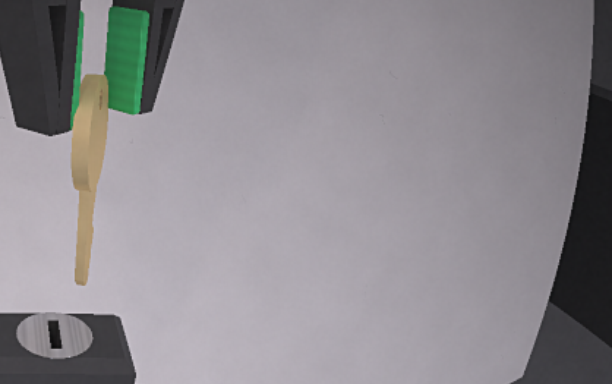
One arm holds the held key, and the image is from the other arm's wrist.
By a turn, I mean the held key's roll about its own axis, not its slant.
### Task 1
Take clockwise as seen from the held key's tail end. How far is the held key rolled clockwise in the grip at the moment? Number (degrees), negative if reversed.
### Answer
-26.8
